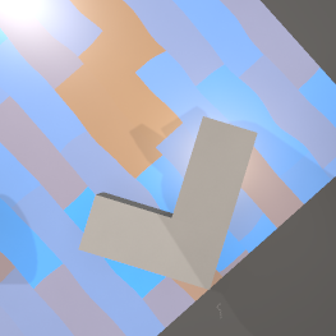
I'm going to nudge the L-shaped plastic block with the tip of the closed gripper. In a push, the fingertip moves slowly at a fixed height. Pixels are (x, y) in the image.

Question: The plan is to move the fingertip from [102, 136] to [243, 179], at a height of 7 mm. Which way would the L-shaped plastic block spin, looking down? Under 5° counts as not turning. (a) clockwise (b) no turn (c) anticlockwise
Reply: a
